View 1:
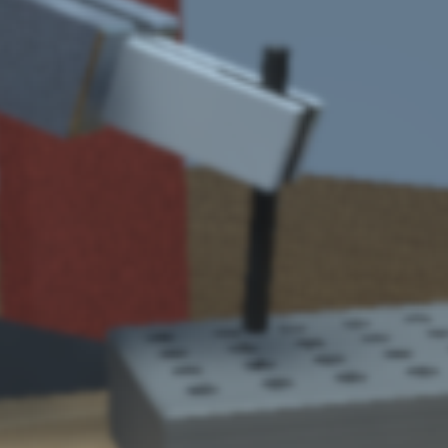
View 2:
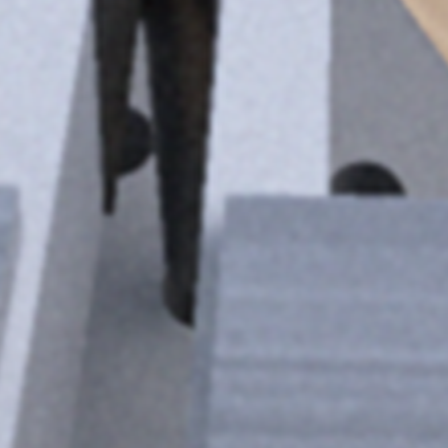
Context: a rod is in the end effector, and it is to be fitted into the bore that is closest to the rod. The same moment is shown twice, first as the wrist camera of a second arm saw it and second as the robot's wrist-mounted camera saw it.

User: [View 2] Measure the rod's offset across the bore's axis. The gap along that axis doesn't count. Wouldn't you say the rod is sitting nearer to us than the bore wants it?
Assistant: Yes
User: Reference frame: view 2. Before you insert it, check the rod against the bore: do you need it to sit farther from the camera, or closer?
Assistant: Farther
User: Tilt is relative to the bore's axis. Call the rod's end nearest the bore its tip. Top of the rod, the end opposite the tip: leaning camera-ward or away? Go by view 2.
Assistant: Away
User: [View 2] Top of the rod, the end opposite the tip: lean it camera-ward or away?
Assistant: Camera-ward
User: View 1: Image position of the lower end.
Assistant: (254, 331)
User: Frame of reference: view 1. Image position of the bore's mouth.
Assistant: (259, 365)
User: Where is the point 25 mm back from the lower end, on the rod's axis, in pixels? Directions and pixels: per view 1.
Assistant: (264, 206)
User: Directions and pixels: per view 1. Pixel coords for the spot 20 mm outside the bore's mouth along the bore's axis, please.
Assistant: (257, 265)
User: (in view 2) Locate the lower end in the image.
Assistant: (200, 264)
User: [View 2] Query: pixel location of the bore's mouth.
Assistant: (204, 288)
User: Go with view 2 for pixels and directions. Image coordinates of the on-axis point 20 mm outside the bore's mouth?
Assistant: (195, 174)
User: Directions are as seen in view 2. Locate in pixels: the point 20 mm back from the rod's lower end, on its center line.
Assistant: (191, 114)
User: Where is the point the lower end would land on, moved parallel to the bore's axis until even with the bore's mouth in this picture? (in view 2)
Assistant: (203, 300)
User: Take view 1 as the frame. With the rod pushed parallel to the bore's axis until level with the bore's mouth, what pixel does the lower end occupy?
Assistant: (255, 365)
